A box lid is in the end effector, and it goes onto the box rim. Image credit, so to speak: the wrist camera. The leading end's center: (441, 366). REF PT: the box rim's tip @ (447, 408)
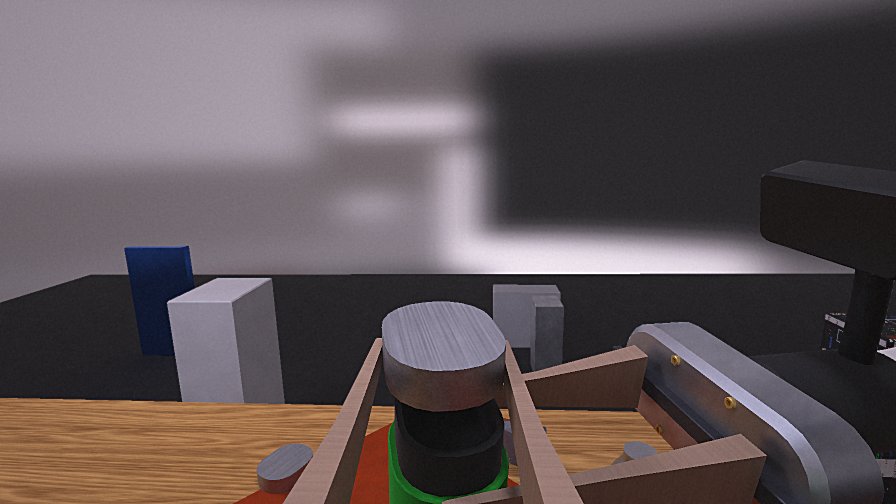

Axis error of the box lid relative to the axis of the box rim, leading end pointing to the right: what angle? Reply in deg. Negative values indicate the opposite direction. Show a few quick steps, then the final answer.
Leading end at (441, 366)
10 mm back along its center line: (441, 344)
If it were straight, that would be at (441, 345)
The difference has a component of 0.3 px to the left
At about 2.49 px/mm, that's 0.3 / 2.49 = 0.1 mm
Its tail end leans asin(0.1 / 10) = 1° that way, so its leading end points to the right
Answer: +1

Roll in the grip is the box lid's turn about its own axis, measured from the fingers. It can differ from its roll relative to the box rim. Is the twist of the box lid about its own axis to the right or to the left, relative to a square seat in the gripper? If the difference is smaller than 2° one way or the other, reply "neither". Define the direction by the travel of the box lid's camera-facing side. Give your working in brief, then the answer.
Across its leading end, its midline runs from (384, 373) to (495, 360)
Square in the fingers, that would run from (384, 365) to (497, 367)
So it's rolled about 13° to the right
Answer: right

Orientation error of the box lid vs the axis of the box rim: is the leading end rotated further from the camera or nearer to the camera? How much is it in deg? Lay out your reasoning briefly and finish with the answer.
If it were straight, the box lid would be seen about 57° from end-on
It's seen about 58° from end-on
Its tail end leans 58 - 57 = 1° further from the camera, so its leading end points nearer to the camera
Answer: nearer, 1°

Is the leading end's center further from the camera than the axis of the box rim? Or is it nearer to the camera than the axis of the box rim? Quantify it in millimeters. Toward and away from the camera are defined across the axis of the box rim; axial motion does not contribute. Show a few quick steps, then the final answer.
Leading end at (441, 366), box rim at (447, 408)
Gap along the axis ≈ 16.9 mm
Pushed straight on, it lands at (440, 401)
Its miss has a component of 6.2 px further from the camera
Scale that way ≈ 1.55 px/mm
Offset = 6.2 / 1.55 = 4.0 mm
Answer: further, 4.0 mm

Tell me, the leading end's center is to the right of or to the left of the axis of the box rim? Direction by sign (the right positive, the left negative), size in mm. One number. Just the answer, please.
-2.9

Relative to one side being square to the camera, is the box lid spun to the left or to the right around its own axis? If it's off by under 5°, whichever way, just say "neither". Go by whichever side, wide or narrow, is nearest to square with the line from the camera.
right

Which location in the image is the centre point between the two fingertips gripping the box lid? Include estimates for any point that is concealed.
(441, 343)

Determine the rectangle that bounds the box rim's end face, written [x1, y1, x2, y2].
[394, 371, 504, 457]

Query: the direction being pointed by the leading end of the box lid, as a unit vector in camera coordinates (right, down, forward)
[-0.01, 0.96, 0.29]

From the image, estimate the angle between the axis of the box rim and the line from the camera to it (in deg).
52°

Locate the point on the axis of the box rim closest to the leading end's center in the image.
(448, 372)

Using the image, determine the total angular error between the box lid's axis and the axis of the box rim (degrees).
1°
